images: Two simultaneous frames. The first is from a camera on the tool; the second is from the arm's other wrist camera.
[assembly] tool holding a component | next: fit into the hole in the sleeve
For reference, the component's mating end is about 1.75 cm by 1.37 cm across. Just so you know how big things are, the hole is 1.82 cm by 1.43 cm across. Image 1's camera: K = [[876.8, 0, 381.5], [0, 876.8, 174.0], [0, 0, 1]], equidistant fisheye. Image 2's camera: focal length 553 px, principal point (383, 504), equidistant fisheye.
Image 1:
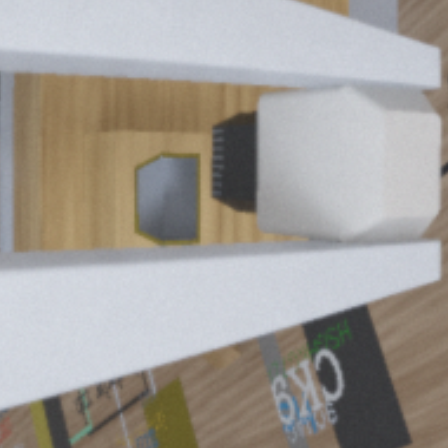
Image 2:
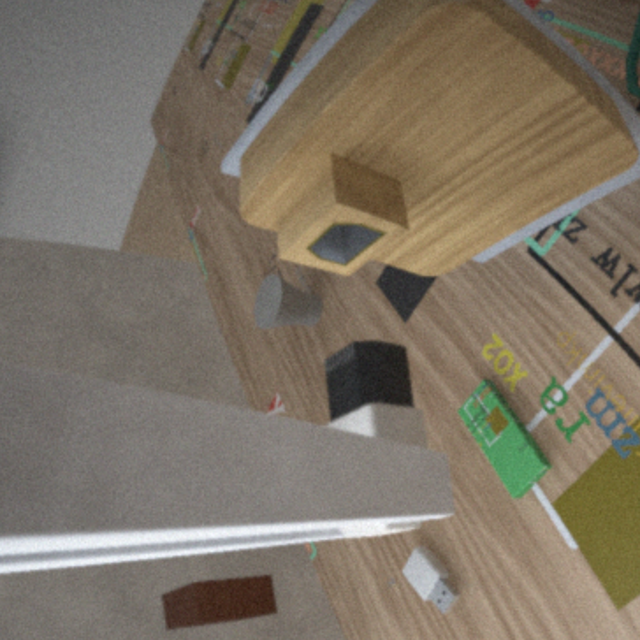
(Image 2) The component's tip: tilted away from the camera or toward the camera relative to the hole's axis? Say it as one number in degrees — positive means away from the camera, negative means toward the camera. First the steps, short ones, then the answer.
If it were straight, the component would be seen about 67° from end-on
It's seen about 68° from end-on
Its tail end leans 68 - 67 = 1° away from the camera, so its tip points toward the camera
=> -1
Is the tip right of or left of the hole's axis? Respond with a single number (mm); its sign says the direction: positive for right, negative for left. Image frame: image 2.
+1.1
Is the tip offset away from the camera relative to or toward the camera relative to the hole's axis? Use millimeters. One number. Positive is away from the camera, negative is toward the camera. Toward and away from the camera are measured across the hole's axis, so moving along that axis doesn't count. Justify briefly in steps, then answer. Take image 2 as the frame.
Image 2: tip at (361, 354), hole at (343, 243)
Image 1: tip at (244, 162), hole at (167, 199)
Let g be the gap along the axis, d the offset away from image 2's camera, and s the offset to the right in image 2
s ≈ 1.1 mm
In image 2 it looks 27.6 mm out along the axis: 0.82 g + 0.57 d = 27.6
In image 1 it looks -7.2 mm across the axis (down is positive): 0.73 d - 0.69 s = -7.2
Solving: g = 39.8 mm, d = -8.8 mm
=> -8.8
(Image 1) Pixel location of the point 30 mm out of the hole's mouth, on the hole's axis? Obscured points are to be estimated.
(239, 202)
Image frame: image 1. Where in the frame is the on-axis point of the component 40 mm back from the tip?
(395, 164)
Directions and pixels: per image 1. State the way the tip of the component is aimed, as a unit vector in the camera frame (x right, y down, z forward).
[-0.66, -0.02, 0.75]
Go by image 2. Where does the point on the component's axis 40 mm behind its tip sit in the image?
(380, 517)
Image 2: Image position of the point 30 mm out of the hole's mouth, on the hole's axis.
(354, 335)
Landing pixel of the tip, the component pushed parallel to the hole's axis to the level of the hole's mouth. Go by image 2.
(344, 224)
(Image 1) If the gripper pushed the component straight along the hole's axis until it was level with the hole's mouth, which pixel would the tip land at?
(147, 164)
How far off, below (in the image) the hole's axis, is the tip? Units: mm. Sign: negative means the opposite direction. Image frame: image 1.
-7.5
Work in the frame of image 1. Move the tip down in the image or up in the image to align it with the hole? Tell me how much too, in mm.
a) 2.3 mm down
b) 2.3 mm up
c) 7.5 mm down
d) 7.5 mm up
c
